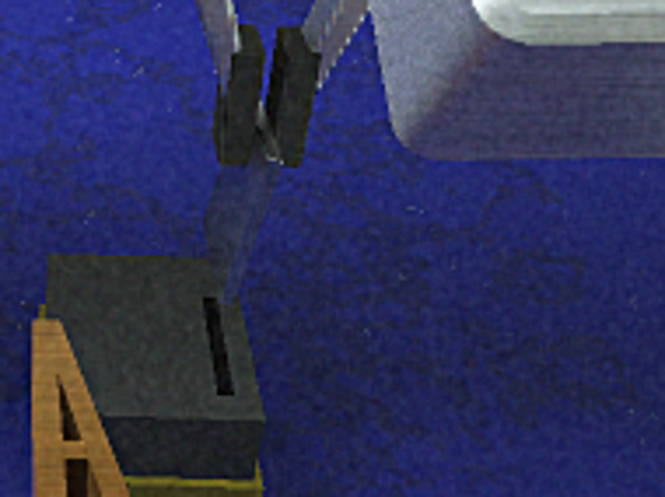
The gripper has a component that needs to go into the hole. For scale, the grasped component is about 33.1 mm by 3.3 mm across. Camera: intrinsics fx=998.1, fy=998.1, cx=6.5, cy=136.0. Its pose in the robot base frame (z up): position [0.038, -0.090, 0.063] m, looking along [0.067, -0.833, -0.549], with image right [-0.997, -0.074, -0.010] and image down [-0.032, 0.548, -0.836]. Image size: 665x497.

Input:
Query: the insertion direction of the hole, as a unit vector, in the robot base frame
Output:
[0.00, 0.00, -1.00]
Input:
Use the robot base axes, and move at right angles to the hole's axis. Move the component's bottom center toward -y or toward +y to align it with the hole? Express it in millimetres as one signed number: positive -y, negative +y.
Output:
-14.3
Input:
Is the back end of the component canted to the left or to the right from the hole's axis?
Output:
Right
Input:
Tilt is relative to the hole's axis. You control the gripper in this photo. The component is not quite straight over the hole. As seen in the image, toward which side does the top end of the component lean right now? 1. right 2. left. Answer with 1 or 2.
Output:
1
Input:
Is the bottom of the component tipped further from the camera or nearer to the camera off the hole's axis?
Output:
Nearer
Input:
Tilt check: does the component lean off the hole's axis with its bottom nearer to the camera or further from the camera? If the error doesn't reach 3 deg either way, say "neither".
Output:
Nearer
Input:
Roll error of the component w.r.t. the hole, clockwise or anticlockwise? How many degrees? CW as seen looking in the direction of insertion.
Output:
0 deg
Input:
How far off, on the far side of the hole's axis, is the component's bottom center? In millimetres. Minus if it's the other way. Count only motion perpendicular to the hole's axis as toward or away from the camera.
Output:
14.0
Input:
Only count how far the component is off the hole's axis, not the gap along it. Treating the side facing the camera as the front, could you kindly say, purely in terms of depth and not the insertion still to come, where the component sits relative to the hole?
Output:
Behind it
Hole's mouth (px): [217, 343]
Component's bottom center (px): [216, 262]
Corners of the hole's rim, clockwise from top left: [201, 296], [216, 296], [234, 395], [217, 394]
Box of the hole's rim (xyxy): [201, 296, 234, 395]
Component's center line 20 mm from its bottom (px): [237, 198]
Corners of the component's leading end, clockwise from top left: [202, 223], [214, 224], [232, 306], [218, 304]
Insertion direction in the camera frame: [0.01, 0.84, 0.55]
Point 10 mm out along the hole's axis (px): [221, 313]
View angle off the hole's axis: 46 deg
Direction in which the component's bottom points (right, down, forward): [-0.15, 0.84, 0.51]
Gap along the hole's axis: 13.9 mm
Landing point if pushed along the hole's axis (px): [210, 303]
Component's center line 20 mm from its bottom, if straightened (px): [225, 199]
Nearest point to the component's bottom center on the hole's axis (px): [223, 301]
